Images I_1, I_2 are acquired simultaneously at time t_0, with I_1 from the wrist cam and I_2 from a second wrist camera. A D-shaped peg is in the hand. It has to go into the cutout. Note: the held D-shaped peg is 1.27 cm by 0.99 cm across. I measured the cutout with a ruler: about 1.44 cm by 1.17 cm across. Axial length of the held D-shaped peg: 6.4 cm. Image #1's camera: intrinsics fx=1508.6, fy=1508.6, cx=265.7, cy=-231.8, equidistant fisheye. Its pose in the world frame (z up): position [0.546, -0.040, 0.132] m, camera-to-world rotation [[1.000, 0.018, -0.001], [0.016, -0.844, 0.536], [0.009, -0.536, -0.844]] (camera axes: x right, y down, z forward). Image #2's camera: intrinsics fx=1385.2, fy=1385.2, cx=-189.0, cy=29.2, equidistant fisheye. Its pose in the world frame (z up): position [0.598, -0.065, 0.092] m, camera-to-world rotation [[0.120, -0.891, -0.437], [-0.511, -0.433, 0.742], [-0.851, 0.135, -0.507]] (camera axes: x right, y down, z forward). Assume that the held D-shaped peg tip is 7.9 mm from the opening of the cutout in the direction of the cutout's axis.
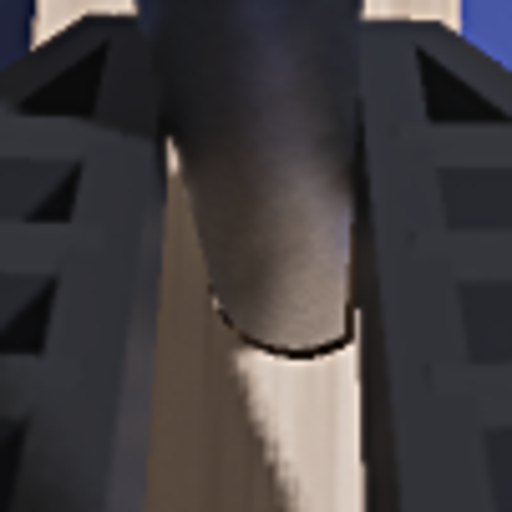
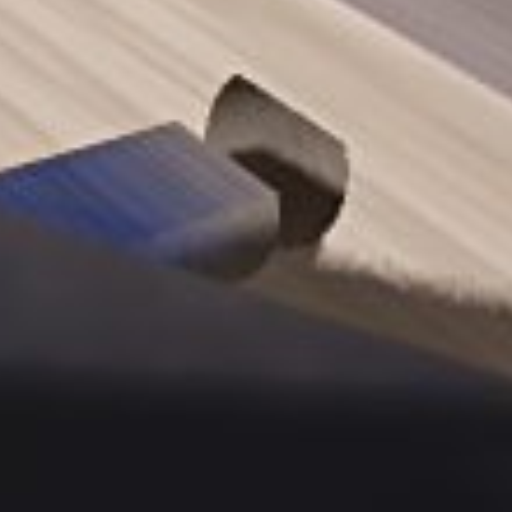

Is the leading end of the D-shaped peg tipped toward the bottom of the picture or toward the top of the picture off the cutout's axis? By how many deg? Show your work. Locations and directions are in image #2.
Leading end at (216, 196)
10 mm back along its center line: (114, 231)
If it were straight, that would be at (117, 227)
The difference has a component of 3.0 px toward the bottom of the picture
At about 14.81 px/mm, that's 3.0 / 14.81 = 0.2 mm
Its tail end leans asin(0.2 / 10) = 1° that way, so its leading end points toward the top of the picture
Answer: 1° up
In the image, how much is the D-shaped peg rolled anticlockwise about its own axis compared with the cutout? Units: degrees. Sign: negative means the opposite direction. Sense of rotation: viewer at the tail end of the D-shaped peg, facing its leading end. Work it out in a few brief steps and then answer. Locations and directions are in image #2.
Across its leading end, its midline runs from (201, 252) to (232, 137)
Matched to the cutout, that would run from (201, 252) to (232, 137)
So it's rolled about 0°
Answer: 0
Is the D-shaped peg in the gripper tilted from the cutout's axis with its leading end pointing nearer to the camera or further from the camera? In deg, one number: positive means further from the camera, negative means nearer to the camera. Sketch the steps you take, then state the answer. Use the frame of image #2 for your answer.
If it were straight, the D-shaped peg would be seen about 45° from end-on
It's seen about 47° from end-on
Its tail end leans 47 - 45 = 2° further from the camera, so its leading end points nearer to the camera
Answer: -2
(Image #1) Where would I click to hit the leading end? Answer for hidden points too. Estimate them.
(295, 268)
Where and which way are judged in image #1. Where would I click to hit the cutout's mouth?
(299, 272)
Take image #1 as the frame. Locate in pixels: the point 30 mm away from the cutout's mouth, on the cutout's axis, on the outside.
(313, 161)
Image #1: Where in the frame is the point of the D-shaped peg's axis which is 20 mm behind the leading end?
(290, 189)
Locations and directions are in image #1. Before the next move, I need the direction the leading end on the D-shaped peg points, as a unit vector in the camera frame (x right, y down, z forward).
[0.03, 0.55, 0.83]
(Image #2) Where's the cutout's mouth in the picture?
(273, 158)
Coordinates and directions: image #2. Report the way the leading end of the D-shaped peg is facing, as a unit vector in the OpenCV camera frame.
[0.86, -0.17, 0.48]
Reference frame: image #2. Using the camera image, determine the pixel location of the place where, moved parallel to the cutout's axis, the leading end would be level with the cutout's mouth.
(286, 173)
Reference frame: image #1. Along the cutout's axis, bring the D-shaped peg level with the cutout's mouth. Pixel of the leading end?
(292, 291)
